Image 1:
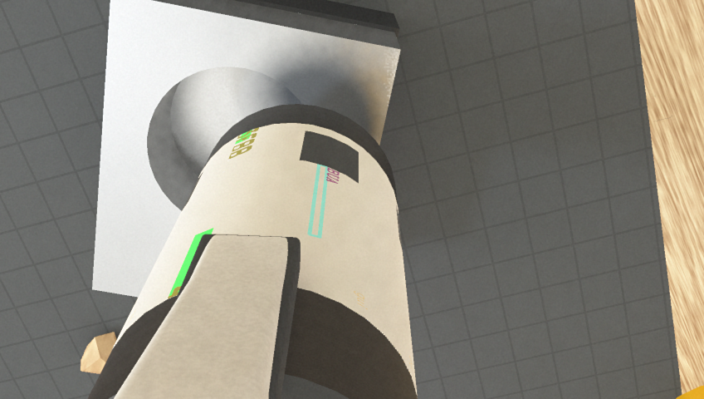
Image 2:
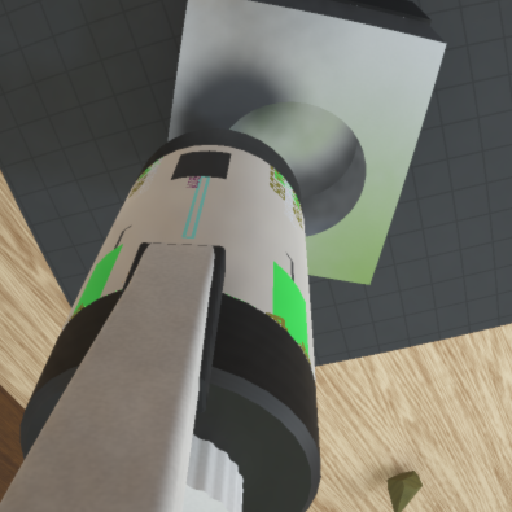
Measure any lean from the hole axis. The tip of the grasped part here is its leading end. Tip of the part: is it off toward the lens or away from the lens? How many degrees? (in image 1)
Toward the lens, 4°
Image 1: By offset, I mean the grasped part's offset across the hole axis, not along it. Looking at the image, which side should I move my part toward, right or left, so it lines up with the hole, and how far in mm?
Left, 25.8 mm
